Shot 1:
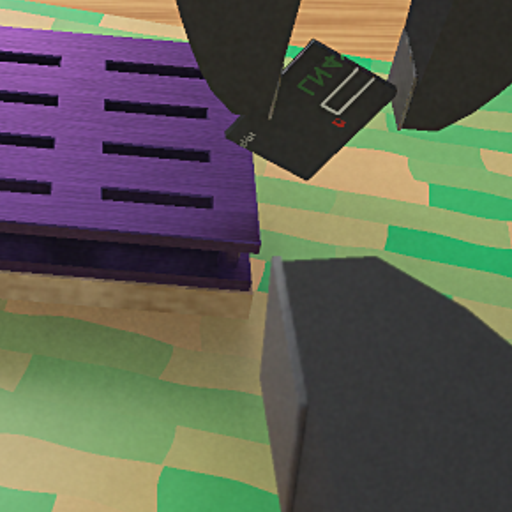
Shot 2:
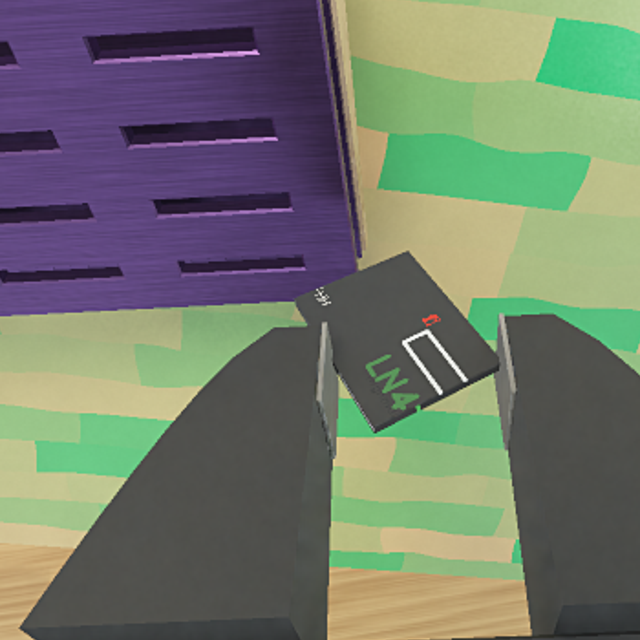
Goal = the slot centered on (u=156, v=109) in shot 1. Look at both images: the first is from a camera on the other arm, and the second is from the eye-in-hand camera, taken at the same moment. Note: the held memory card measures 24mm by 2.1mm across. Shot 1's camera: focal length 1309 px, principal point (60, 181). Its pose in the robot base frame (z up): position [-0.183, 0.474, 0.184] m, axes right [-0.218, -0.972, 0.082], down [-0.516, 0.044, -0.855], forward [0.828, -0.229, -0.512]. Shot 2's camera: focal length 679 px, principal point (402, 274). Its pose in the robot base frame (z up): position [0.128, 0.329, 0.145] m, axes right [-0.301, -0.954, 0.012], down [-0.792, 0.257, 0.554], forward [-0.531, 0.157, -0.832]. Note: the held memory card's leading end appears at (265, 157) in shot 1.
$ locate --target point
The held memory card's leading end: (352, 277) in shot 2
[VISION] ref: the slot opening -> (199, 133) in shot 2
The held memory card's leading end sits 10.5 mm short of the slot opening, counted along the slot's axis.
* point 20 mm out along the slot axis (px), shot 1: (166, 46)
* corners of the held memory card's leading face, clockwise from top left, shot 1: (224, 132), (305, 176), (306, 182), (224, 138)
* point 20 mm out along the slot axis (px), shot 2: (175, 208)
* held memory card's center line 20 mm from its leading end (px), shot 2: (404, 347)
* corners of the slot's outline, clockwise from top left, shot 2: (122, 128), (271, 119), (275, 138), (129, 146)
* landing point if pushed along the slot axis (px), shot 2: (354, 239)
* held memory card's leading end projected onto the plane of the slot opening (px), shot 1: (257, 190)
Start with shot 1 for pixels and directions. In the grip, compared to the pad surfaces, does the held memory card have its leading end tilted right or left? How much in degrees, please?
28° left
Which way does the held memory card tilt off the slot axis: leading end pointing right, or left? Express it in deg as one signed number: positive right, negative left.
-27
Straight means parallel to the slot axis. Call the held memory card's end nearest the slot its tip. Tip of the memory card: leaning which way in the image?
Left
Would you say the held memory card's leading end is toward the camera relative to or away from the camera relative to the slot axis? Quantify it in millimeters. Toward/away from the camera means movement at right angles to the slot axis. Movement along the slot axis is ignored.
22 mm toward
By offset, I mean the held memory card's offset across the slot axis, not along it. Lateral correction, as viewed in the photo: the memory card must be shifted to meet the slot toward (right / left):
Left
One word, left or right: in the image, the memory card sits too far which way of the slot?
right
